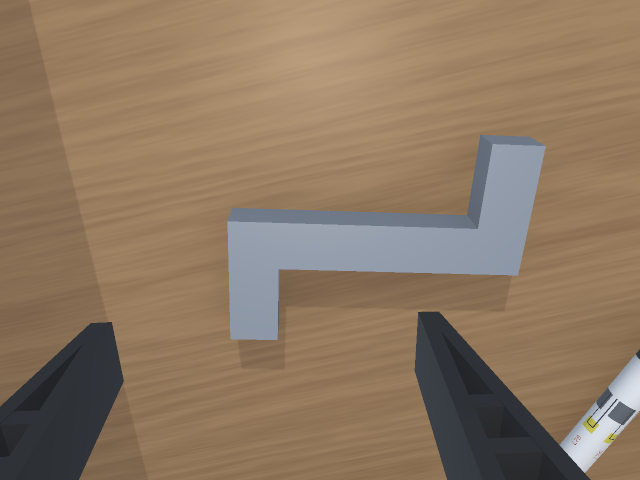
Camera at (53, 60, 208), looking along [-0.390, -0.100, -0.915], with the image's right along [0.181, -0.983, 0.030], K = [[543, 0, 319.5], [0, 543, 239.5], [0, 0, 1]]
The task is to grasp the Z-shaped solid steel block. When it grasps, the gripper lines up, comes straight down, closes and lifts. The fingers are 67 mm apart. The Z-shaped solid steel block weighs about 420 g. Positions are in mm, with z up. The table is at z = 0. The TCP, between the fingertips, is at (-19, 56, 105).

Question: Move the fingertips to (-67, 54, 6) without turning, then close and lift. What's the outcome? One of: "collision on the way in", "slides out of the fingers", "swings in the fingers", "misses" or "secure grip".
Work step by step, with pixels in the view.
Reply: Open fingertips: (190, 307) and (347, 302)
Their height above the table: 6 mm
Way in: clear.
The fingers overlap it by 9 mm from their tips.
Width at the pads: 19 mm
Once gripped, the pads press on it head-on.
Weight: about 420 g
Center of mass: (374, 241), 58 mm horizontally from the middle of where it's gripped
The pads can hold that.
Answer: secure grip

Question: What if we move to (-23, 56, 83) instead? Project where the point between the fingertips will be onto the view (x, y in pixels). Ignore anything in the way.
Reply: (270, 311)

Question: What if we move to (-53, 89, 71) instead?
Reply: (147, 361)

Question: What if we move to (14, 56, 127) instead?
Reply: (288, 260)

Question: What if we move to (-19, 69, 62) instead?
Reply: (233, 256)

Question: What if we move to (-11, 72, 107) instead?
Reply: (197, 311)
